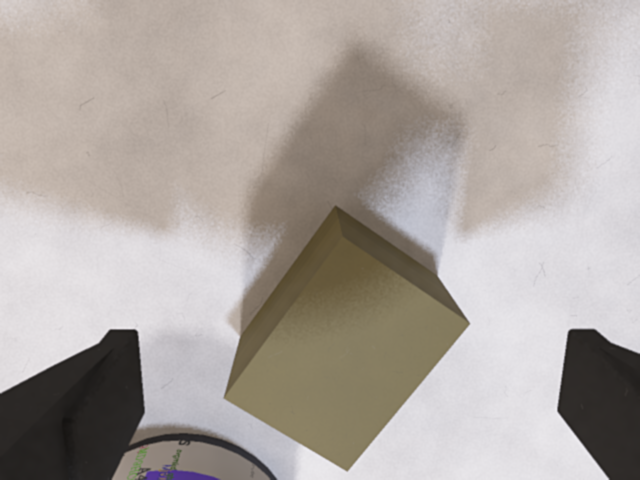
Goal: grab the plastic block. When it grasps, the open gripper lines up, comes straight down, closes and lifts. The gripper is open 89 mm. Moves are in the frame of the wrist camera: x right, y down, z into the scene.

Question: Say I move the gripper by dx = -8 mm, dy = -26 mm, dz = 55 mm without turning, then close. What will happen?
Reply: It slips out as the fingers close.

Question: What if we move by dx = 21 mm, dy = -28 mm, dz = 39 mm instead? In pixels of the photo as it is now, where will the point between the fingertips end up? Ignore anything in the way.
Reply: (420, 240)

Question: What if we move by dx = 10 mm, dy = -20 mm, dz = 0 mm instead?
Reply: (400, 279)
